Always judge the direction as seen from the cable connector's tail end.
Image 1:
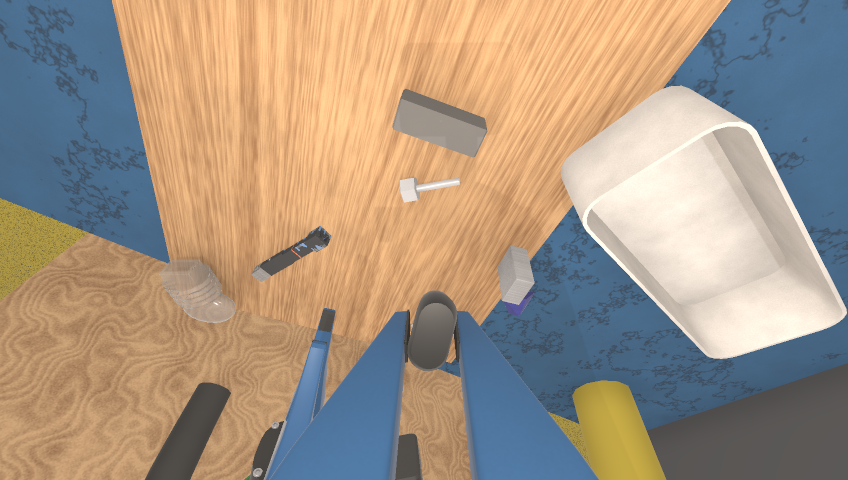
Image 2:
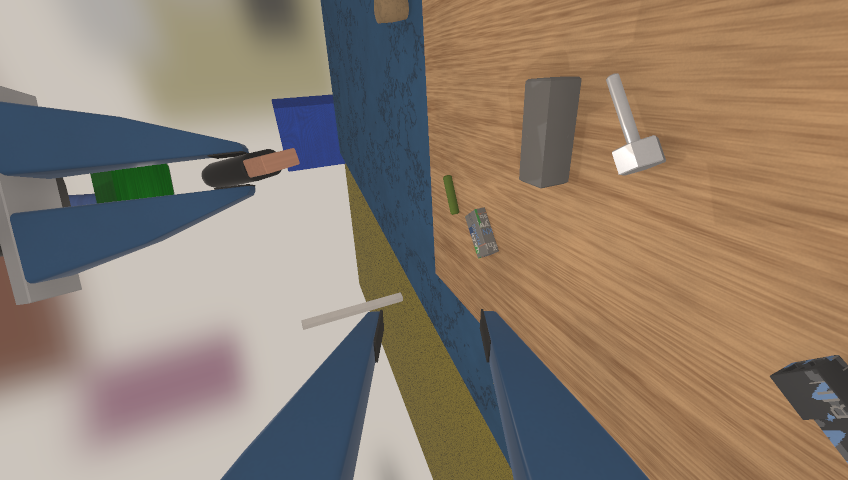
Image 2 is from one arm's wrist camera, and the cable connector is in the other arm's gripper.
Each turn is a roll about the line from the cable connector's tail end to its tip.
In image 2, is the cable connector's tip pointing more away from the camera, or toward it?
toward
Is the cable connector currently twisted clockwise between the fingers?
yes
